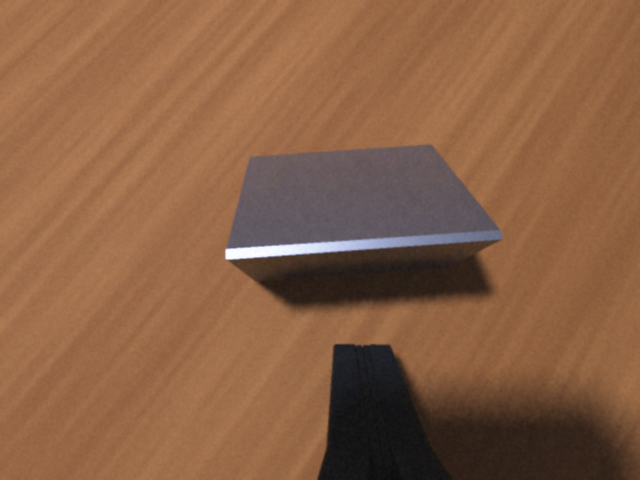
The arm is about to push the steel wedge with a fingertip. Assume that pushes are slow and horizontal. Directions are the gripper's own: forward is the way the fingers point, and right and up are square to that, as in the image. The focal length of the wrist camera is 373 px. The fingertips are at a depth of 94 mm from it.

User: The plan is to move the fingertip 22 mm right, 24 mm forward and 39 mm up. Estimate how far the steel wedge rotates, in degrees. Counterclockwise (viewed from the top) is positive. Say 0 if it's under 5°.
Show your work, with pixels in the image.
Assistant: The push goes from (360, 379) to (435, 208).
In the image, it goes mostly up.
The center of mass is at (350, 217). Projected to the push's height, it's at (349, 221).
The push's line passes right of the center of mass.
Pushing up, right of the center of mass, turns it counterclockwise.
Answer: 38

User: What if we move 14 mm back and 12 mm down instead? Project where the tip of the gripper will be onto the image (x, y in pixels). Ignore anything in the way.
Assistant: (362, 464)
